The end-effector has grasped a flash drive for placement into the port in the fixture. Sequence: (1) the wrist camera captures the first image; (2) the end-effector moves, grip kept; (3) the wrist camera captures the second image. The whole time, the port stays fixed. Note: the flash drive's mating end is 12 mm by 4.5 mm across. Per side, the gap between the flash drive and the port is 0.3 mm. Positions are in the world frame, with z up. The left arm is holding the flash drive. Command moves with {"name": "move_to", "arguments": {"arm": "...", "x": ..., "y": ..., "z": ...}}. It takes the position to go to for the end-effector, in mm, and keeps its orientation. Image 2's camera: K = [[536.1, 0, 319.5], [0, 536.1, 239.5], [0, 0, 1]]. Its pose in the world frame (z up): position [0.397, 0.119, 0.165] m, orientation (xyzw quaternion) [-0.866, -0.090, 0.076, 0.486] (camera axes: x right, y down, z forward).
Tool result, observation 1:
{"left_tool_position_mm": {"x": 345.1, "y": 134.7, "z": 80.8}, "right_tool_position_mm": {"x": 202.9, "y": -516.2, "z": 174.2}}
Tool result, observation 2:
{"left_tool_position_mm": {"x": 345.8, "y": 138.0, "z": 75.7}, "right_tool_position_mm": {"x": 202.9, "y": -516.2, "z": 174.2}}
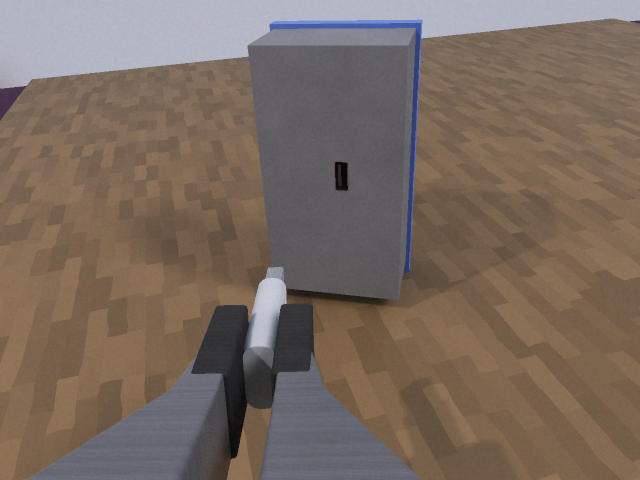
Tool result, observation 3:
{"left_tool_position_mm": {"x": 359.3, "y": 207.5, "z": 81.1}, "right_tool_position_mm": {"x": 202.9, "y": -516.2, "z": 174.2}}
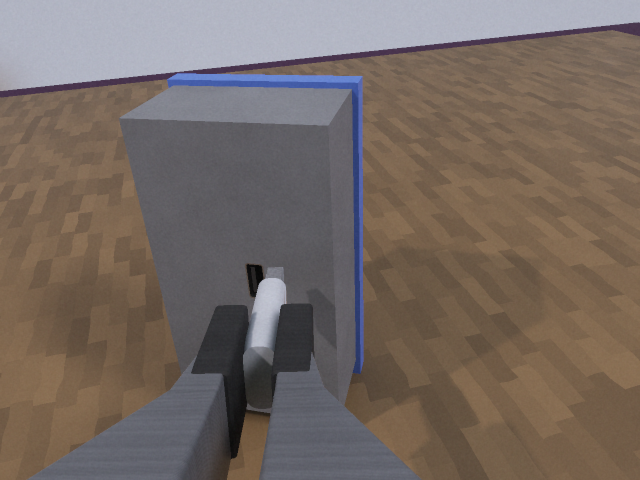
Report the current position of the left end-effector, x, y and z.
{"x": 359.3, "y": 207.5, "z": 81.1}
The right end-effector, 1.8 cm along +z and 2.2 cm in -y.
{"name": "move_to", "arguments": {"arm": "right", "x": 202.9, "y": -538.2, "z": 192.2}}
